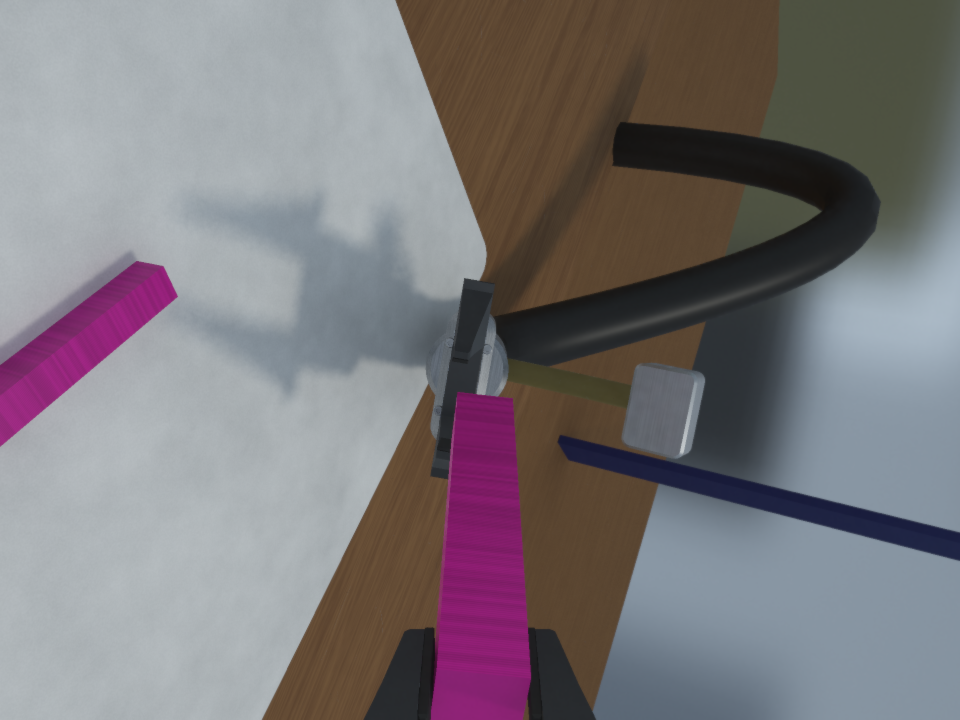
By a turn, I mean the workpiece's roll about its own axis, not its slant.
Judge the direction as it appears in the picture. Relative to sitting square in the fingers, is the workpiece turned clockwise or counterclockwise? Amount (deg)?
Clockwise, 7 degrees
